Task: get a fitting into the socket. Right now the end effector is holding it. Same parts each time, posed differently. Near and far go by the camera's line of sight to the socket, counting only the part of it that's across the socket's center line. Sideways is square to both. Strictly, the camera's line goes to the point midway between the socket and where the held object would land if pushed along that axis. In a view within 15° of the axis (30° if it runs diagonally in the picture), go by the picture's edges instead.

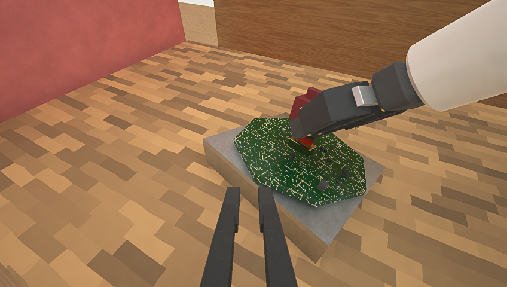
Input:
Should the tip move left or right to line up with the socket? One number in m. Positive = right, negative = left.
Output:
0.0000

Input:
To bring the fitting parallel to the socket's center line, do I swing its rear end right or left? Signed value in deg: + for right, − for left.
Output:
0

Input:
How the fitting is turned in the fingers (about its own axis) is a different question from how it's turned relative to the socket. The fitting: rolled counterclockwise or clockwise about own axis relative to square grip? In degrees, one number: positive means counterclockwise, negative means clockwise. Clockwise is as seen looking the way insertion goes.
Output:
16

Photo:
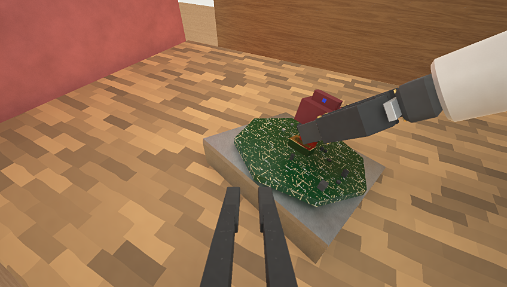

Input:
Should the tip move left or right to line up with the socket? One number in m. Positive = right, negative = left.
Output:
-0.0050

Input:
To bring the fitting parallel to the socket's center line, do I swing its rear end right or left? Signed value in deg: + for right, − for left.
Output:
-2

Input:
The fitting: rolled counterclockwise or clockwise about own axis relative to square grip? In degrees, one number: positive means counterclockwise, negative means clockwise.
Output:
0

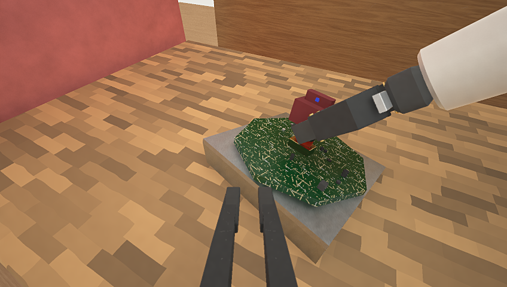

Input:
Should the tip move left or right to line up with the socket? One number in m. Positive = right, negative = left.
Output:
0.0000

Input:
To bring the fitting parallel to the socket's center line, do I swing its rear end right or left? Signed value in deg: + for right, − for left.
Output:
0

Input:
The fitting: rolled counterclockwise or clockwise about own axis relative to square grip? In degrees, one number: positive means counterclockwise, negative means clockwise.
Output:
0

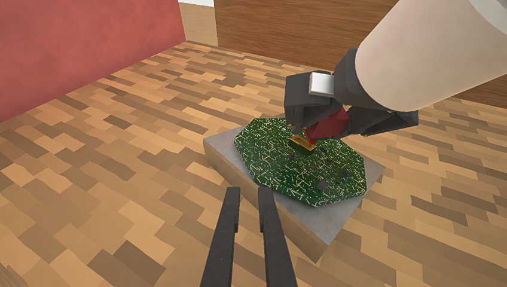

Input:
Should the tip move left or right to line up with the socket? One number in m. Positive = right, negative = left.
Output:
-0.0059

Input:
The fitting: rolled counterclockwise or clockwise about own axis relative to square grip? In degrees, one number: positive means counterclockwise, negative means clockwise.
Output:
14

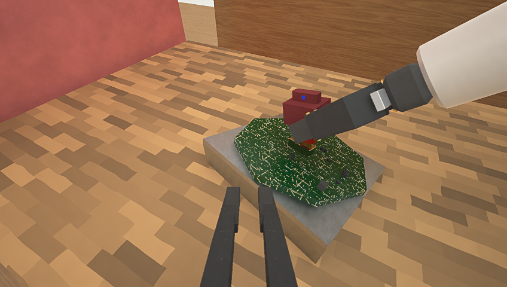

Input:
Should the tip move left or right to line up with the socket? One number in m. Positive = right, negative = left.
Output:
-0.0040

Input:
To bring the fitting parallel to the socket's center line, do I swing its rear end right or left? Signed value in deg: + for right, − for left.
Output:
19

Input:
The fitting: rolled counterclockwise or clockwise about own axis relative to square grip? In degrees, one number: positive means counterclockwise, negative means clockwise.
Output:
-2

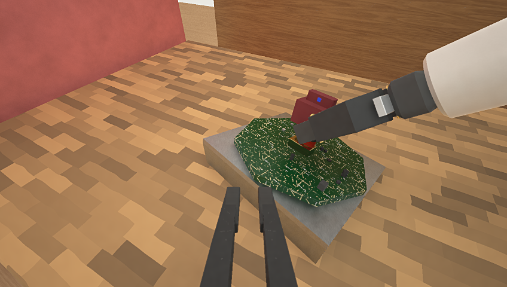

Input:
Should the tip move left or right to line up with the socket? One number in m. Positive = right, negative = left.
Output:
-0.0035

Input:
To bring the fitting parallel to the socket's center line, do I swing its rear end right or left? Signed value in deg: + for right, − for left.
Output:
2

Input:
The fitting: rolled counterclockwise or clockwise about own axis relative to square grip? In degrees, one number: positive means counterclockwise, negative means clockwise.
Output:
5
